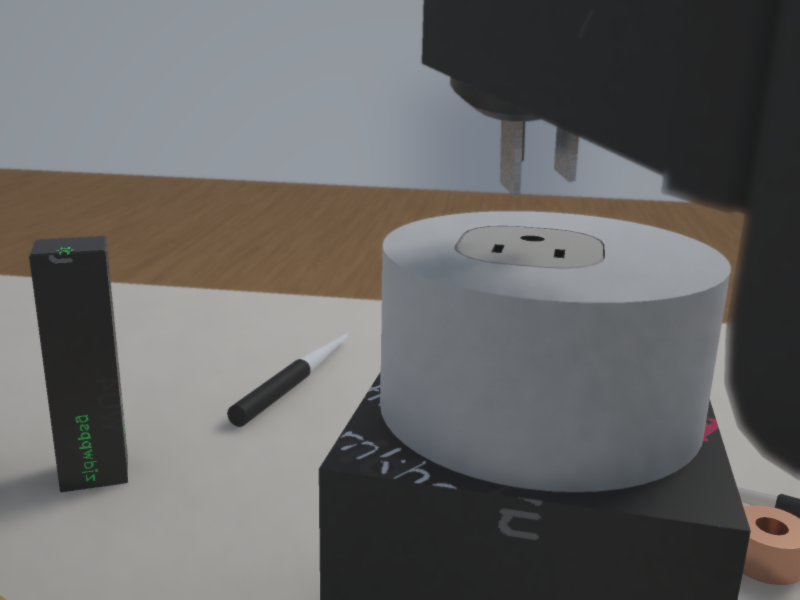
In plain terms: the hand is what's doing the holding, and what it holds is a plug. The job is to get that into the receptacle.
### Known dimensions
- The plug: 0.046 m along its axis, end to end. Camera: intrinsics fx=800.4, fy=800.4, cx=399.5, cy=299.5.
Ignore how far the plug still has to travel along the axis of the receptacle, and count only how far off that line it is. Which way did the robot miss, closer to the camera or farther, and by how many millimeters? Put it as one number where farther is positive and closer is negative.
+4 mm
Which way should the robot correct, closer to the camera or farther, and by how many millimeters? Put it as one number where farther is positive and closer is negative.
-4 mm
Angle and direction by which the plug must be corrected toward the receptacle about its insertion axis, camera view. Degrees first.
33° clockwise
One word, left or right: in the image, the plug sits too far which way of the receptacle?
left
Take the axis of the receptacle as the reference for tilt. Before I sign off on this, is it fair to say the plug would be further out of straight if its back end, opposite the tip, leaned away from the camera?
No
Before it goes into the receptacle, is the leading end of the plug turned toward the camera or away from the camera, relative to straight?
away
